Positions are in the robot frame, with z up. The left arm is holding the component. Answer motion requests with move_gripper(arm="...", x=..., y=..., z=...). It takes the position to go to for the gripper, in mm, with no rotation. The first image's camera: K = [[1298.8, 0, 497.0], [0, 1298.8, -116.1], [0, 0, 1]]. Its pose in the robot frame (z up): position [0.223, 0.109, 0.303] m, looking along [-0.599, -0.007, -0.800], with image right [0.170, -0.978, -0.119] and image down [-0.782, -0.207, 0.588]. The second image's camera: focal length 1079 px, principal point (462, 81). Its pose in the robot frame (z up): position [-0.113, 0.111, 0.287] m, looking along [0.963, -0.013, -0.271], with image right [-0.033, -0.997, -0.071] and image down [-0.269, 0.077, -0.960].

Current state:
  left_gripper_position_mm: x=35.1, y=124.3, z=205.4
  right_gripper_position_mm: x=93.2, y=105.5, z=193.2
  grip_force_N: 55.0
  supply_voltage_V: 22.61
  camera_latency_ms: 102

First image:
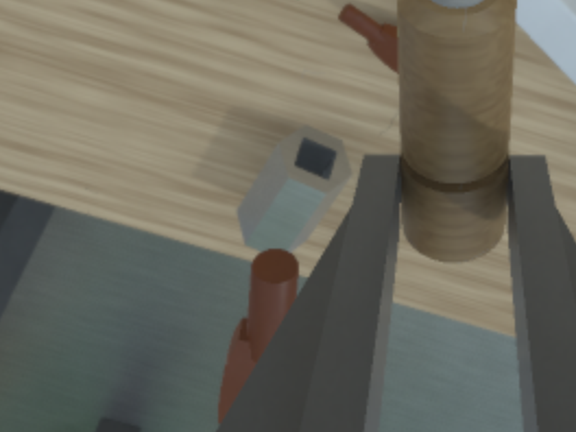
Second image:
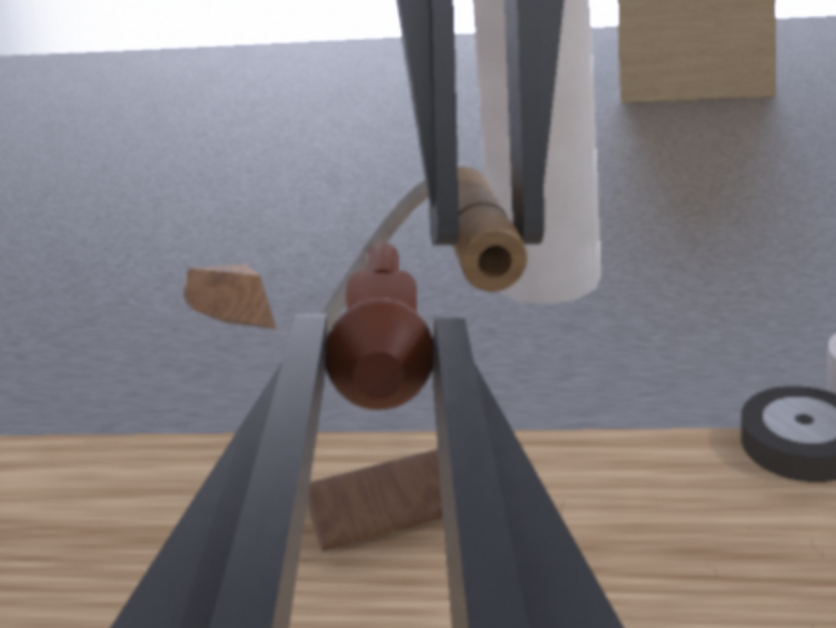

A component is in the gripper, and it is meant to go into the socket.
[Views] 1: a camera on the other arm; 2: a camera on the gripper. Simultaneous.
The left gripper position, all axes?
x=35.1, y=124.3, z=205.4
